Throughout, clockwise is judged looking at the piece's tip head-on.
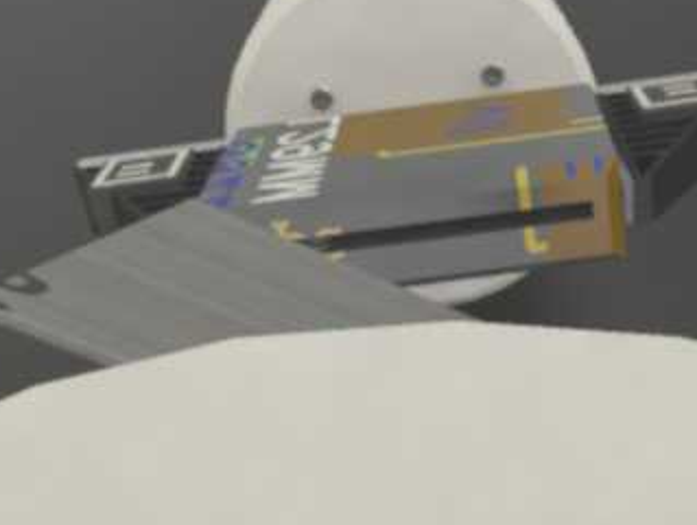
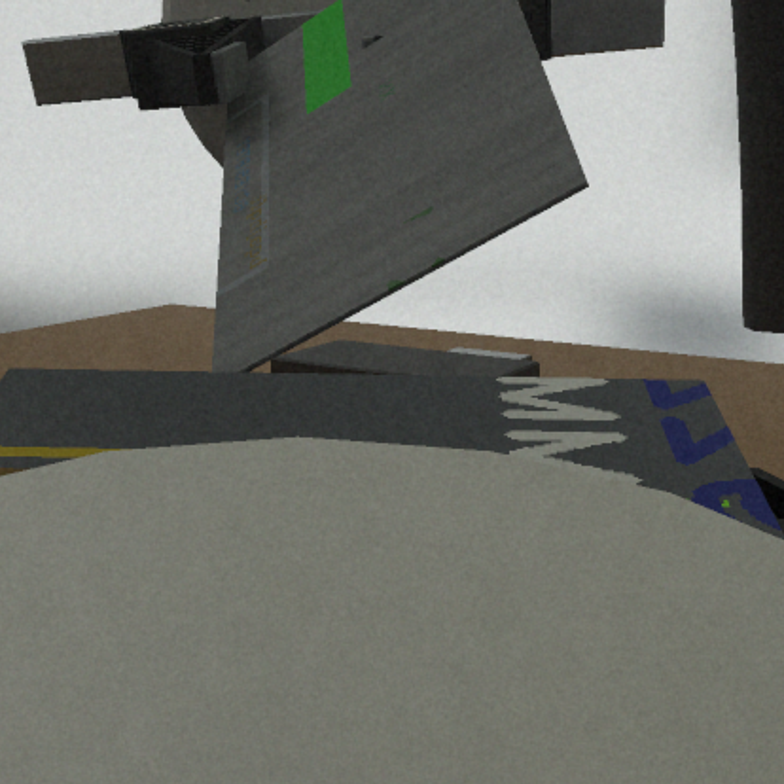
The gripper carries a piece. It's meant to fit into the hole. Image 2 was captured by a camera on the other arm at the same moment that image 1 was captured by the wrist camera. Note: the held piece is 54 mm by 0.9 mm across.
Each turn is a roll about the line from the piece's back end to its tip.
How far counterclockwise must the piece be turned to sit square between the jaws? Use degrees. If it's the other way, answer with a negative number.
-25

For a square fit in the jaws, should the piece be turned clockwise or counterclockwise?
Clockwise
